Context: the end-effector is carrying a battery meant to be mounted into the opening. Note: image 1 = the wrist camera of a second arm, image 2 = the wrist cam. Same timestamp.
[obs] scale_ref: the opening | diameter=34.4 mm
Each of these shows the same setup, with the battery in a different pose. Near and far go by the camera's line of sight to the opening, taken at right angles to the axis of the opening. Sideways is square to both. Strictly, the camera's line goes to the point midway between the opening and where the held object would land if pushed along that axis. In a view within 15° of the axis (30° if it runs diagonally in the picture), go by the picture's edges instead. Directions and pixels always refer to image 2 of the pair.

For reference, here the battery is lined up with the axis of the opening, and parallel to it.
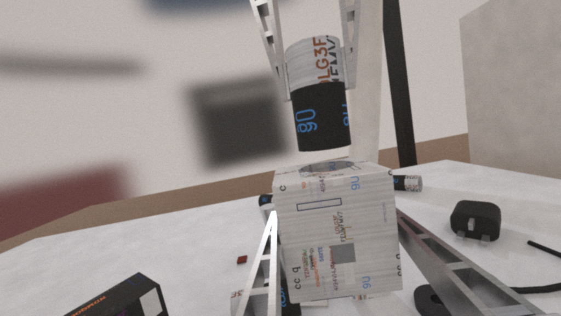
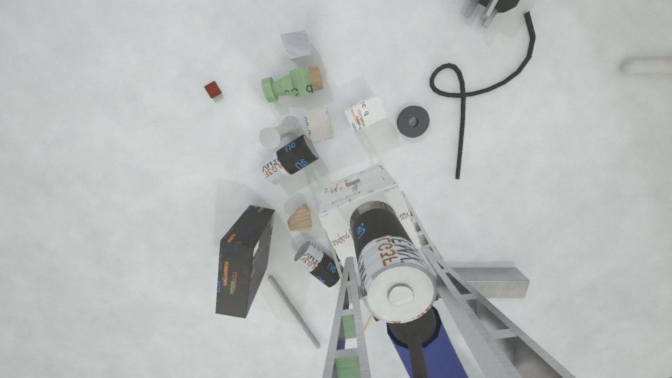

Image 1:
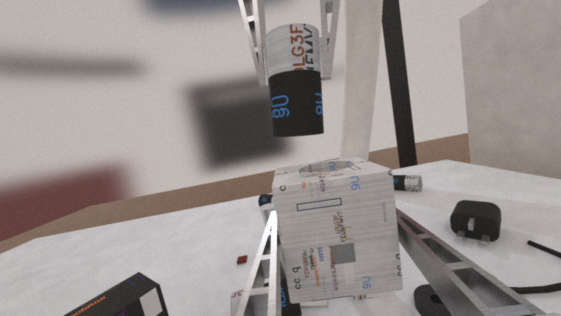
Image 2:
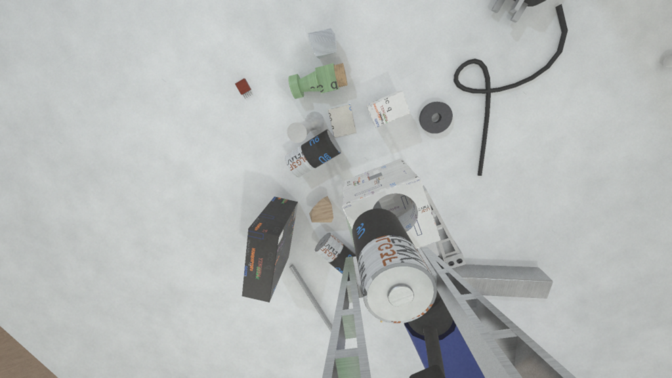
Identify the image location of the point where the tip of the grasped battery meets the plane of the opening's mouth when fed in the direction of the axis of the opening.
(373, 216)

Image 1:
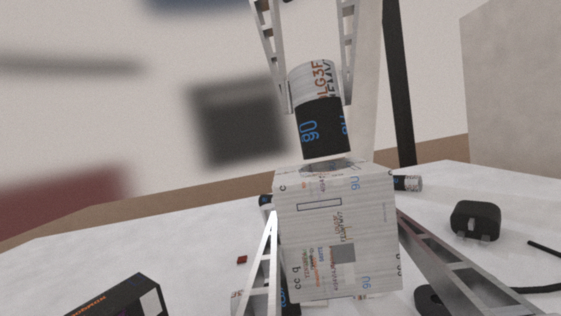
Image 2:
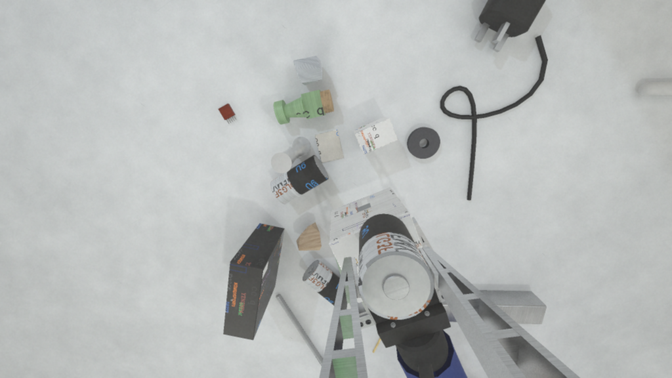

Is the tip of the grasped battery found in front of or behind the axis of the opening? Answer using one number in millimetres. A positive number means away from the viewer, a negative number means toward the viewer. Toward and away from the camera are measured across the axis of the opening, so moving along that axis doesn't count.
-13

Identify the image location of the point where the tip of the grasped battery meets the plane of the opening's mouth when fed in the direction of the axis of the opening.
(382, 234)

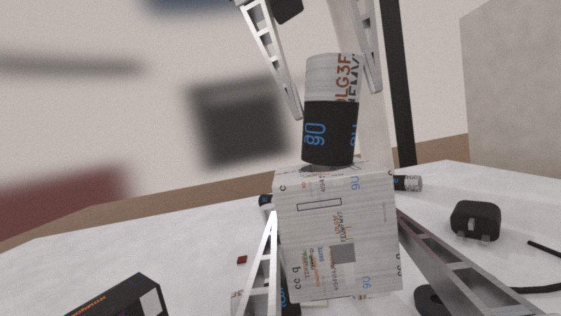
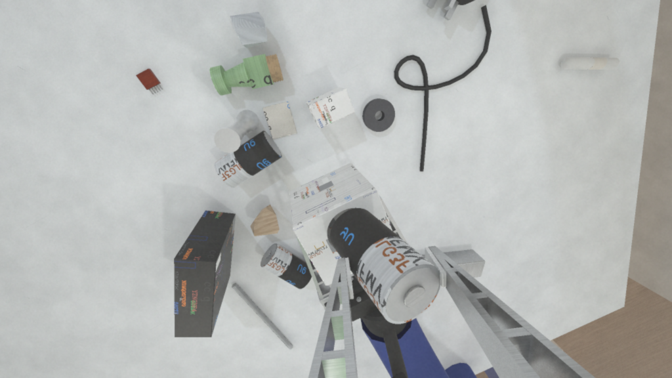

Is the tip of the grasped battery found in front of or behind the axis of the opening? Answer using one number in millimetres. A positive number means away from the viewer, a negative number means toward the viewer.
-2

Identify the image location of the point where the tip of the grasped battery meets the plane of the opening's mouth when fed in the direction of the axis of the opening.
(351, 228)

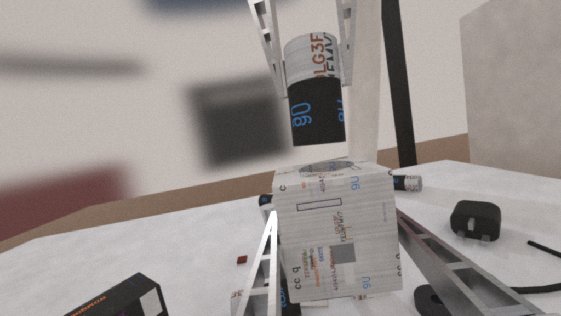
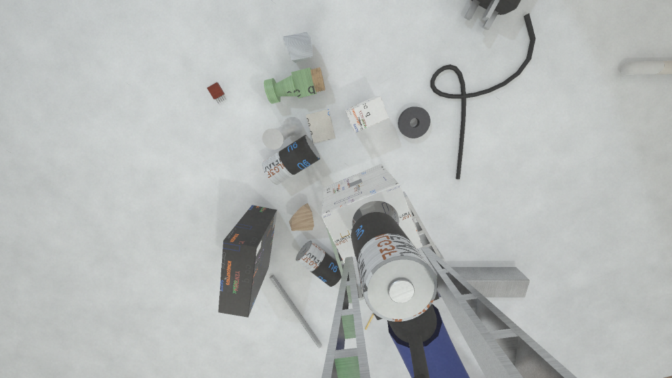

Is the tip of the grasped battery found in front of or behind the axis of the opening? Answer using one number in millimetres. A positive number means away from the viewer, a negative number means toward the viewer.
1

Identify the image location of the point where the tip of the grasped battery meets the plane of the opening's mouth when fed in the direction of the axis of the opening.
(371, 225)

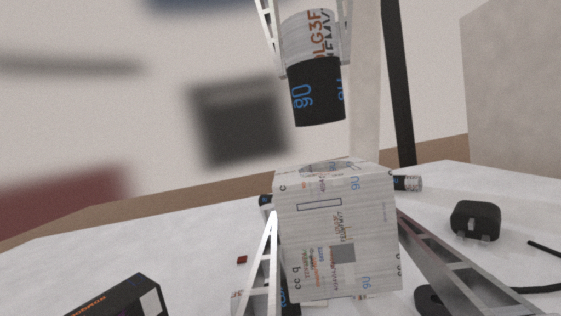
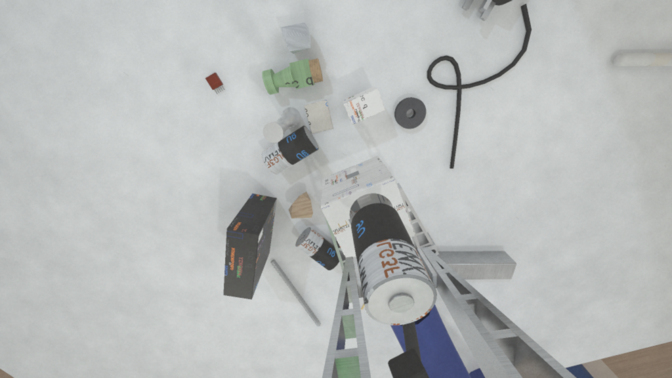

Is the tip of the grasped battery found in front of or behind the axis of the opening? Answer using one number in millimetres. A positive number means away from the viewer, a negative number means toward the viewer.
-7

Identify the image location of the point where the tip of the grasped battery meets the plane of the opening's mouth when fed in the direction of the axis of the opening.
(369, 206)
